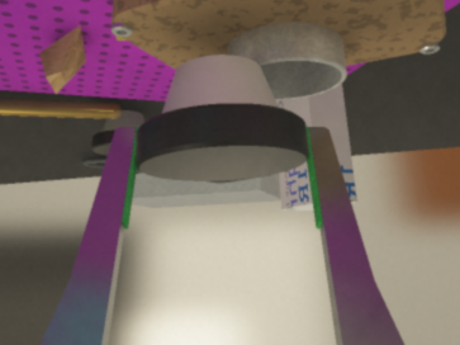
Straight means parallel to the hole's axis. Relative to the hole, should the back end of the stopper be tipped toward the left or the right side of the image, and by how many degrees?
Toward the left side, 2 degrees
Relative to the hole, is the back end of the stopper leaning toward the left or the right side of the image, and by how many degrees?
Toward the right side, 2 degrees
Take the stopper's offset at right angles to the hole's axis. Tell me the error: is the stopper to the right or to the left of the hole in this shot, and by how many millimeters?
To the left, 20.8 millimeters
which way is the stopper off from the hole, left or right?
left
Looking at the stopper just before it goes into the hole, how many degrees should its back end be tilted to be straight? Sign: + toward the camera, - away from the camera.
-2°
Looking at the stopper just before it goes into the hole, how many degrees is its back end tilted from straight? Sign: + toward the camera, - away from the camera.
+2°
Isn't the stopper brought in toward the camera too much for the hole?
Yes
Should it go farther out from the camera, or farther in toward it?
Farther out from the camera, 12.4 mm.
